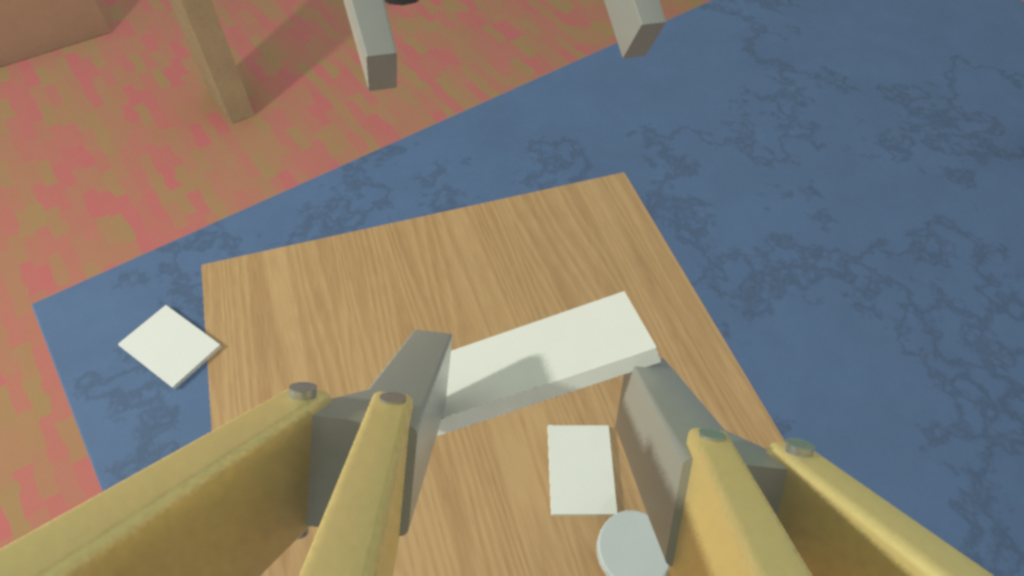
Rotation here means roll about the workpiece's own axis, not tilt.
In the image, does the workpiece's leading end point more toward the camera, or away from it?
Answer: away

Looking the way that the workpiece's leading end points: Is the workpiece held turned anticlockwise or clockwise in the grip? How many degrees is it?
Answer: 26.8° anticlockwise
